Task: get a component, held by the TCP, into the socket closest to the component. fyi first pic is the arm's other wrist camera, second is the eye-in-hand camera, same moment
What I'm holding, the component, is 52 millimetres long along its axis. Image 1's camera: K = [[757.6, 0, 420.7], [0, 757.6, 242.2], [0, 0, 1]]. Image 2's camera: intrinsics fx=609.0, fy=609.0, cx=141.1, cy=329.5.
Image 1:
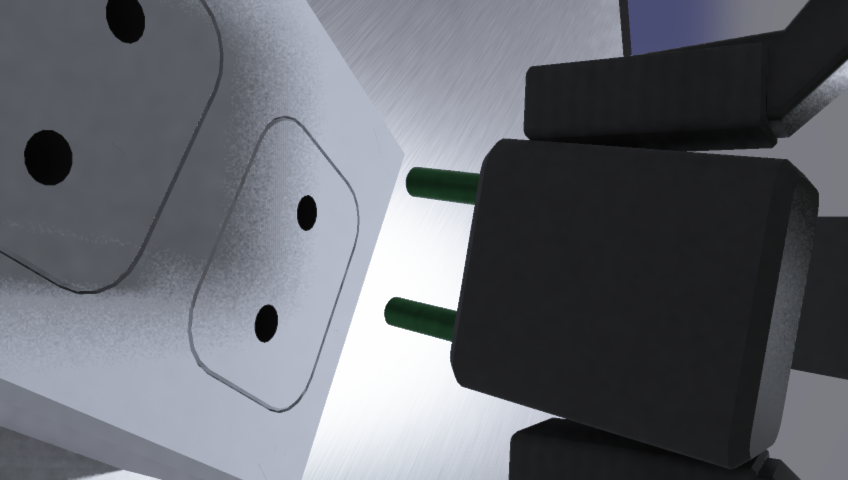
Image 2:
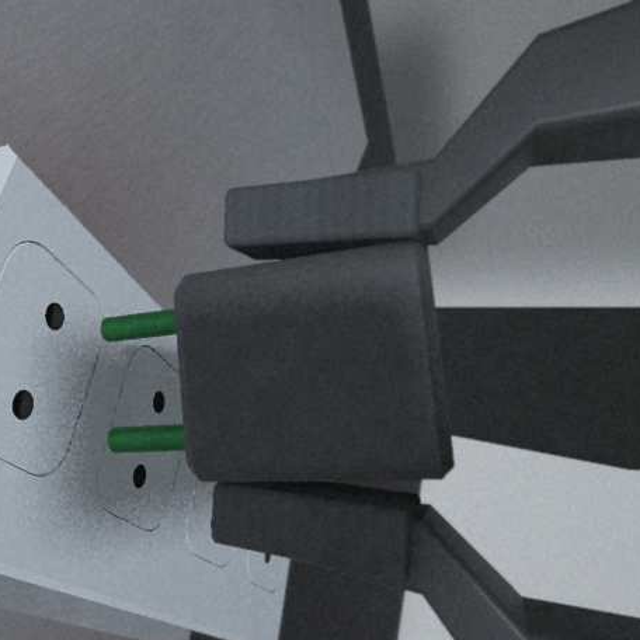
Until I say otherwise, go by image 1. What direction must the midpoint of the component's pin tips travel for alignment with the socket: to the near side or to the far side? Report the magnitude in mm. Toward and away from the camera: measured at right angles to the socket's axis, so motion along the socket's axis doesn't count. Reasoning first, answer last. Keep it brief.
Image 1: tip at [401, 246], socket at [287, 266]
Image 2: tip at [108, 384], socket at [39, 359]
Let g be the gap along the axis, d the offset away from image 1's camera, and s the offset downward in image 1
s ≈ -4.4 mm
In image 1 it looks 16.0 mm out along the axis: 0.82 g + 0.58 d + 0.01 s = 16.0
In image 2 it looks 11.8 mm out along the axis: 0.72 g - 0.69 d + 0.01 s = 11.8
Solving: g = 18.2 mm, d = 1.9 mm
So: 1.9 mm to the near side
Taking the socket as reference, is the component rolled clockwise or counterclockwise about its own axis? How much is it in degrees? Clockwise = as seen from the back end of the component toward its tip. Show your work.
Across its tip, its midline runs from [388, 324] to [414, 167]
Matched to the socket, that would run from [368, 317] to [432, 179]
So it's rolled about 25° counterclockwise
So: 25° counterclockwise
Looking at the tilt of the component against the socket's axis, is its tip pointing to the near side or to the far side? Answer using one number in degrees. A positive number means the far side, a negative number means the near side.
+10
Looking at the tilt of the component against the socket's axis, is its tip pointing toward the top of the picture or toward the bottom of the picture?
Up
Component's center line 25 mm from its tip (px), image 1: [557, 275]
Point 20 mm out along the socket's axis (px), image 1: [404, 276]
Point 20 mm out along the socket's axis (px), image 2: [123, 359]
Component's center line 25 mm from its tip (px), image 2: [250, 373]
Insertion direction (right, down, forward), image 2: [-0.83, 0.02, 0.56]
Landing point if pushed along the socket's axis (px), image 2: [31, 382]
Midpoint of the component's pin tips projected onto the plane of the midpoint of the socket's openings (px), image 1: [297, 238]
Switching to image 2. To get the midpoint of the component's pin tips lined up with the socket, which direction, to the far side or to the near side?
Far side
